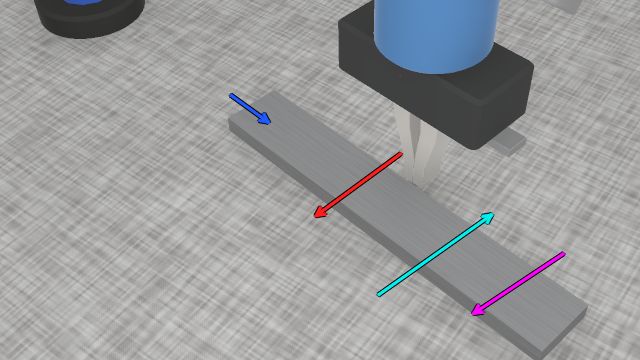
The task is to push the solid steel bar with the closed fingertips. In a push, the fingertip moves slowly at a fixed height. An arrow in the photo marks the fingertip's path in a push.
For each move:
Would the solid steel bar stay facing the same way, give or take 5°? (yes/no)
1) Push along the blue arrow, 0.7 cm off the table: yes
